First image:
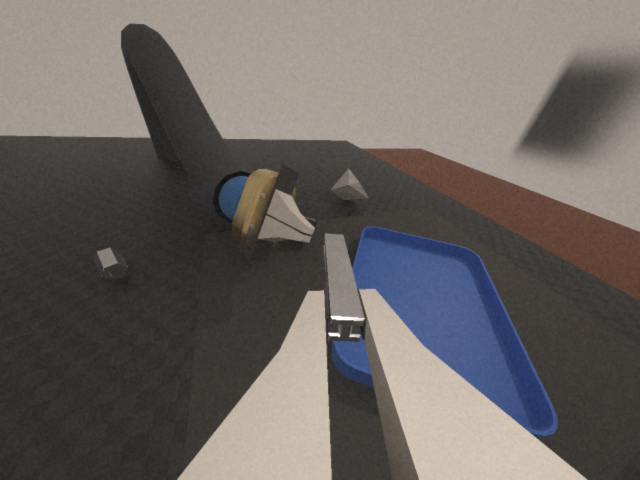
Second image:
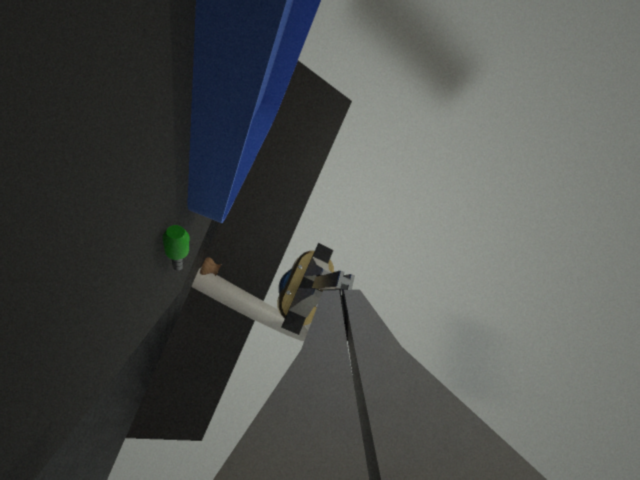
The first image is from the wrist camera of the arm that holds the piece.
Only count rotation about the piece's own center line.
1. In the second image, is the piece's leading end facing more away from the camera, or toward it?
Toward
